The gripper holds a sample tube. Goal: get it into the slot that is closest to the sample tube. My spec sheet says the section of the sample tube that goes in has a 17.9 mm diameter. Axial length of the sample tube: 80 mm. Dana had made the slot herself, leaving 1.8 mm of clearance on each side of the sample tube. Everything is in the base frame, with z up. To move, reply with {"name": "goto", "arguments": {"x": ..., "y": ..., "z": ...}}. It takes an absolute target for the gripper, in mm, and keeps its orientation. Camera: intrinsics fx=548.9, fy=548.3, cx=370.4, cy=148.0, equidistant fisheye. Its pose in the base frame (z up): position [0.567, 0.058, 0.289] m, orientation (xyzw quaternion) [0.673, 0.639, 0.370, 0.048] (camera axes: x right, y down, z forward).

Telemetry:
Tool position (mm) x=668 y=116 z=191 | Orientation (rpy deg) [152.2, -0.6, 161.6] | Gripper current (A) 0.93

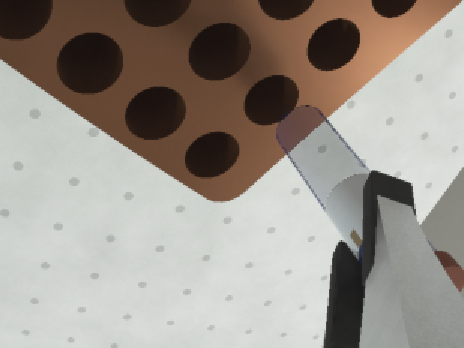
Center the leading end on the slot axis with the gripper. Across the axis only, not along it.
{"name": "goto", "arguments": {"x": 668, "y": 113, "z": 191}}
